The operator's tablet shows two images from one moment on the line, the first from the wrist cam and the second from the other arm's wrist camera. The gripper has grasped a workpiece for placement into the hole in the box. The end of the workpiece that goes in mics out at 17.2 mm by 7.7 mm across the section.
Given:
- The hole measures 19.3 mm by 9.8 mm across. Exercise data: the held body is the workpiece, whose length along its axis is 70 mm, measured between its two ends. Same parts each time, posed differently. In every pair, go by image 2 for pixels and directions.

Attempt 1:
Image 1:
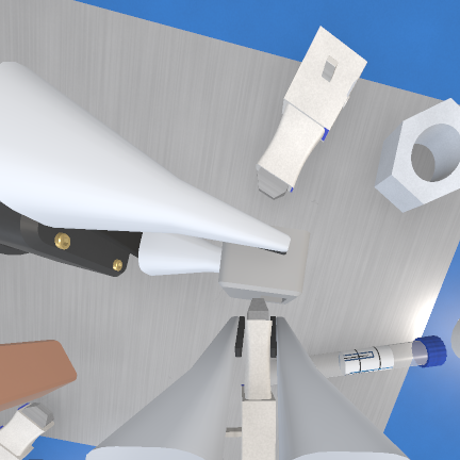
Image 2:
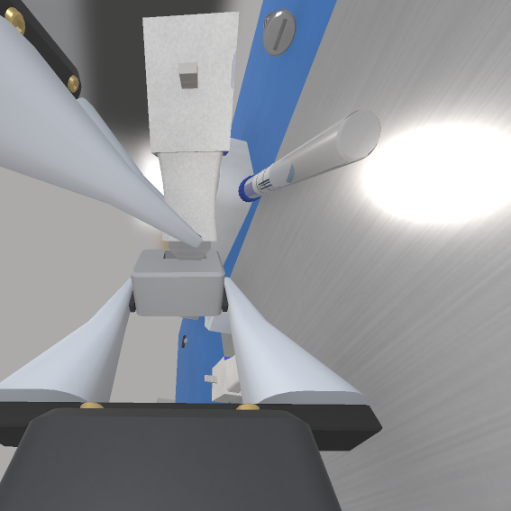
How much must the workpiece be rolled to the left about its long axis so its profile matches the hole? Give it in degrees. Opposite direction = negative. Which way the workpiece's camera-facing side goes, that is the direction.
-3
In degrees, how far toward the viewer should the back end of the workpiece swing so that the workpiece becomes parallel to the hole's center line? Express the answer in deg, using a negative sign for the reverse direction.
+7
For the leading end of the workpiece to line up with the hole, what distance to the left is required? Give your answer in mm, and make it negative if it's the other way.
+2
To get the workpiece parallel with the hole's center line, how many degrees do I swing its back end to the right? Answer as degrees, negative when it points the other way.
0
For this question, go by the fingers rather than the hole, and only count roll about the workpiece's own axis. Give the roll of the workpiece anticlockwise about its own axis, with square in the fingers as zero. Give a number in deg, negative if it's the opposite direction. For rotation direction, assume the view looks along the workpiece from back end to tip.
-6
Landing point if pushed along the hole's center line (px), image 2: [189, 259]

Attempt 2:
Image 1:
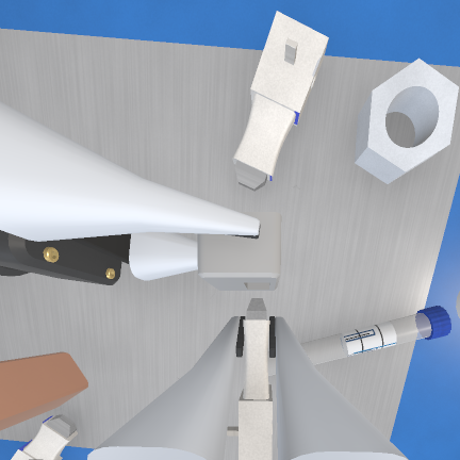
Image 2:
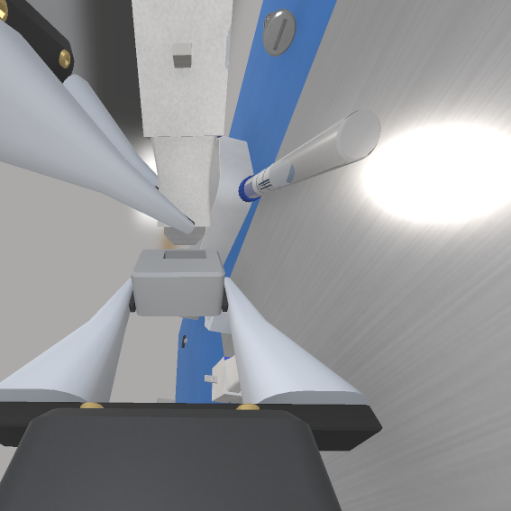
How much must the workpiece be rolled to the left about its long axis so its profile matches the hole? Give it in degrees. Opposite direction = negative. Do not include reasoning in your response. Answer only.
0
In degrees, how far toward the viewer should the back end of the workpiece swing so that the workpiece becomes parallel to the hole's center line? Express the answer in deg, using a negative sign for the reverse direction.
0
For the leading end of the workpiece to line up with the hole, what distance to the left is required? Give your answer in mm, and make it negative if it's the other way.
0
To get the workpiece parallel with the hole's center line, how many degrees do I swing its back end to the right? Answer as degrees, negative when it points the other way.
0
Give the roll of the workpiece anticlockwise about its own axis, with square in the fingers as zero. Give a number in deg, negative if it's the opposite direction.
0
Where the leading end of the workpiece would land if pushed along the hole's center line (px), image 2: [184, 254]

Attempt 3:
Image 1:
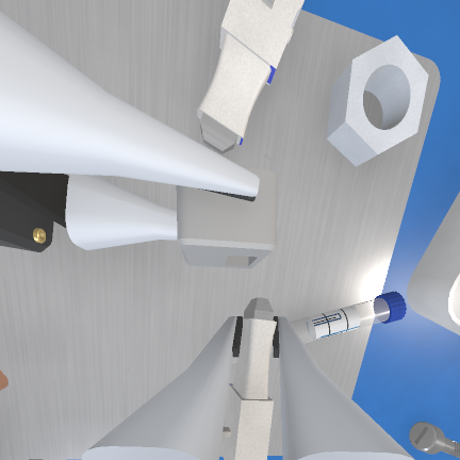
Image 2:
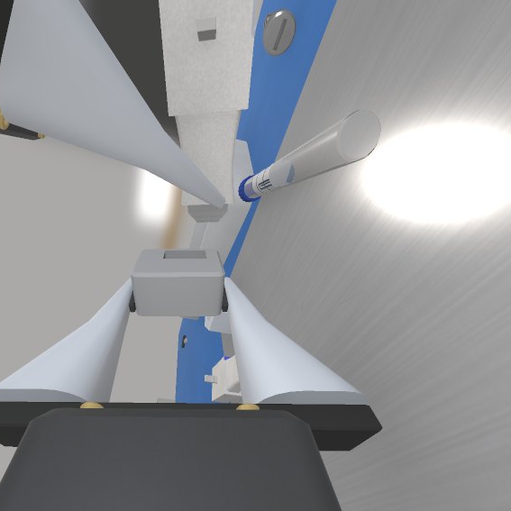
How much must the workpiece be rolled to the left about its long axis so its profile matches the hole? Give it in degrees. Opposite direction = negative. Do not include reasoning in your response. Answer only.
-5
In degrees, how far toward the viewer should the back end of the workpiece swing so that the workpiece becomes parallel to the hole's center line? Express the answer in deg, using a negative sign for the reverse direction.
-6
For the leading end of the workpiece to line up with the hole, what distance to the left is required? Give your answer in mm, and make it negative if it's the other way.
+10
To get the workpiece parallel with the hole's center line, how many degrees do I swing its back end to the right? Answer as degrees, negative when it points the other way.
+3
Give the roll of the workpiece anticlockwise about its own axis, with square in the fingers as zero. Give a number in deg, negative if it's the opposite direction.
-19
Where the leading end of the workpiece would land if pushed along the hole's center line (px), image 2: [206, 246]

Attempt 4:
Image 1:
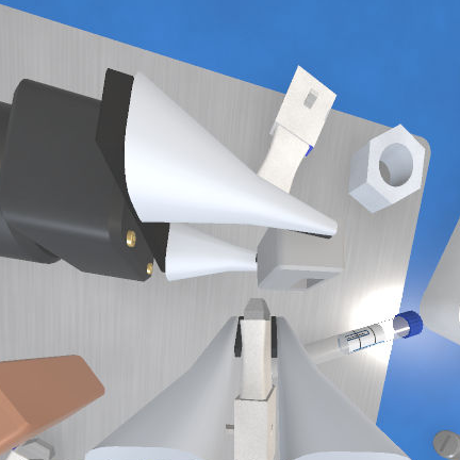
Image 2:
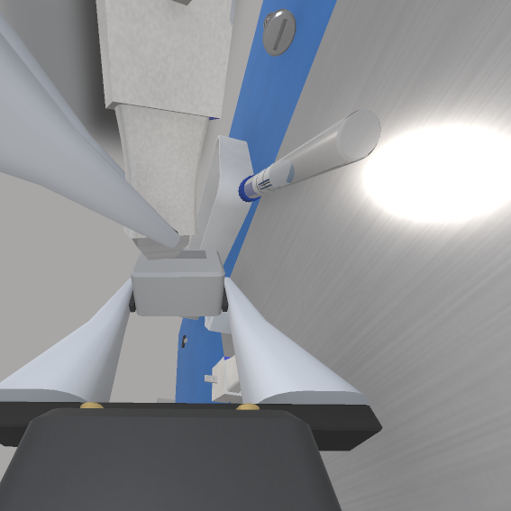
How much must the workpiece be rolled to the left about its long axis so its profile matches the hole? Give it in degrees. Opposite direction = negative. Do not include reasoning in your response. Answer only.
+24
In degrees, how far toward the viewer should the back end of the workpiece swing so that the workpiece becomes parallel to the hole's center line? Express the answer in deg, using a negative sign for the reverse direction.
0
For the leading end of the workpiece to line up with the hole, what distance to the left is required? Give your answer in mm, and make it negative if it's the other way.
-10
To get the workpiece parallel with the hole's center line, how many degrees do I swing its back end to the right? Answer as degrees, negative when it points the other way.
-5
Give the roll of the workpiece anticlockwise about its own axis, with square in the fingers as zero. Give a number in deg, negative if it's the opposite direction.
+9
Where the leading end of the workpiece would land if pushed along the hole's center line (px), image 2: [162, 279]

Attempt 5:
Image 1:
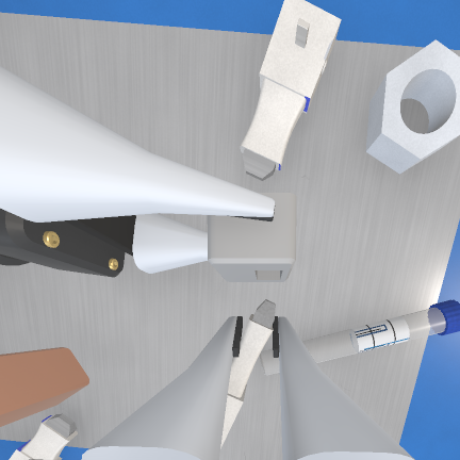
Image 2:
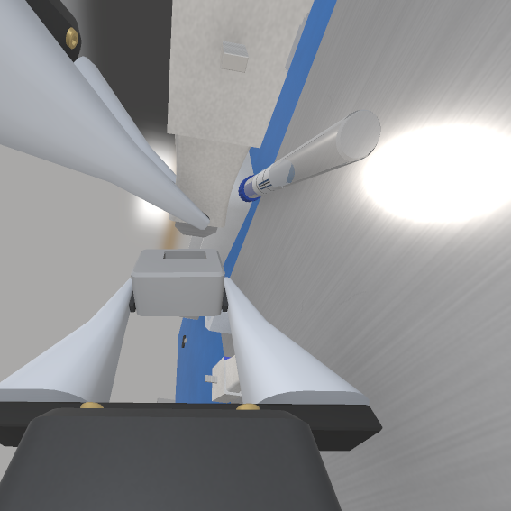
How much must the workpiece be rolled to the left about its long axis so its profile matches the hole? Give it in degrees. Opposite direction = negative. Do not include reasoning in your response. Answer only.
-2
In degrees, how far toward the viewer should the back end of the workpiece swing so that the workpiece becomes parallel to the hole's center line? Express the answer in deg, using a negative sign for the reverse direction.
-25
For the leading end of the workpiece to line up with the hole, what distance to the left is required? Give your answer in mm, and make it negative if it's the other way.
+4
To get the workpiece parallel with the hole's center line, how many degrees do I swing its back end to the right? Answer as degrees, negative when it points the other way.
-8
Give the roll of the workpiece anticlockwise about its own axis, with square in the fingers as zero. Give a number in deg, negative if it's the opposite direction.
0
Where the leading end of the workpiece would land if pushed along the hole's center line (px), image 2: [193, 253]
